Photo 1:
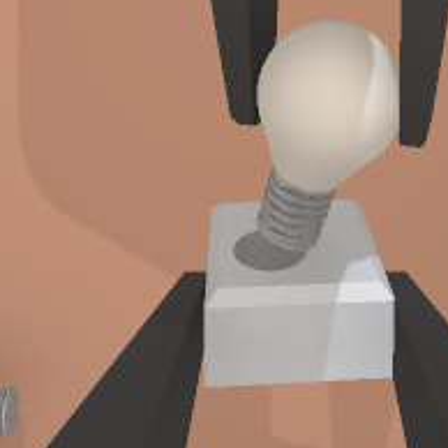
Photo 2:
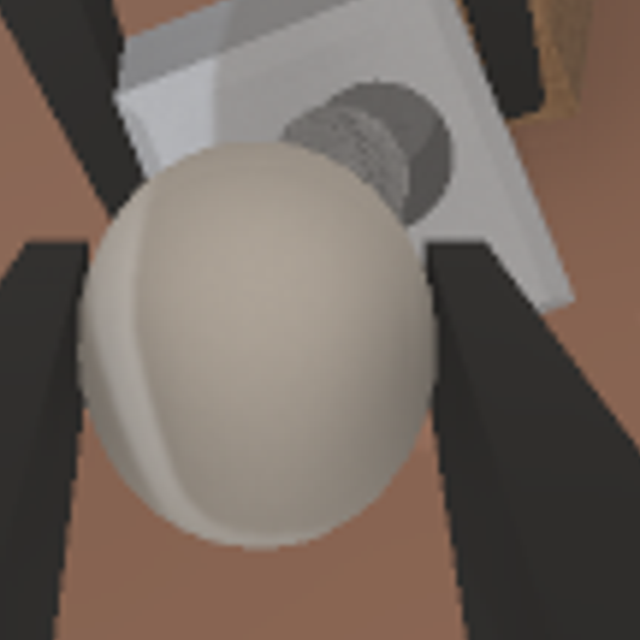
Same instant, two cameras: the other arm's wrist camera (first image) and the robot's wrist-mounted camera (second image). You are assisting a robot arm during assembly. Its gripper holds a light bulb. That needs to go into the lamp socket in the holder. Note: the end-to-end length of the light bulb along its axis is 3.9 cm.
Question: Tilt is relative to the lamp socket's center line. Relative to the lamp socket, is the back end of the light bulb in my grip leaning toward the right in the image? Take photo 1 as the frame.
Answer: Yes
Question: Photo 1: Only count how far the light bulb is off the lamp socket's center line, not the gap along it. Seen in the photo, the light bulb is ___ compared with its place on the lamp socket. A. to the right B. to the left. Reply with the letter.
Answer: A
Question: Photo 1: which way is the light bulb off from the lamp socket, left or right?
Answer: right
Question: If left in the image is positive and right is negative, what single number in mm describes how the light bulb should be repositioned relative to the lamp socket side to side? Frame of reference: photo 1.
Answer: +3.0 mm
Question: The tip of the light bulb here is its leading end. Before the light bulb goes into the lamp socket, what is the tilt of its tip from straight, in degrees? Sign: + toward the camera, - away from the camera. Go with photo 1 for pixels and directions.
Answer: -5°
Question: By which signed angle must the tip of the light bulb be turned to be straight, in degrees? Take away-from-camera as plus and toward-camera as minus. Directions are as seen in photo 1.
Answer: -5°
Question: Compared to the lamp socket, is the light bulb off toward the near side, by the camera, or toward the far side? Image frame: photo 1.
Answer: Toward the near side, 1.9 mm.
